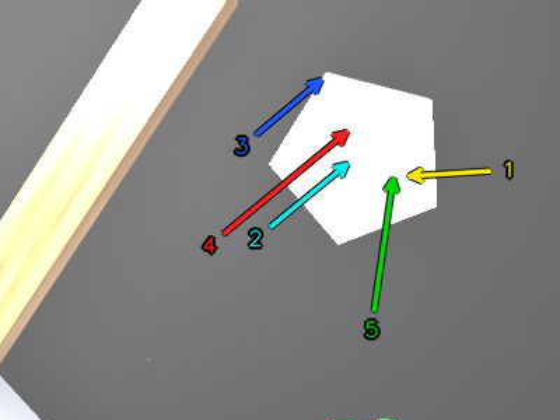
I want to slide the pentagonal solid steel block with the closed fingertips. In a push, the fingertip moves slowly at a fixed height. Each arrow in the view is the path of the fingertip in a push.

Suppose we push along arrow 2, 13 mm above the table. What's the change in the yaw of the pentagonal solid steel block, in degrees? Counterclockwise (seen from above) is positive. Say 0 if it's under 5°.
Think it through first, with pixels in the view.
The push goes from [271, 226] to [346, 164].
In the view, it goes mostly right.
The center of mass is at [360, 155].
The push's line passes through the center of mass.
Pushing right, through the center of mass, slides it with almost no turn.
Answer: 0
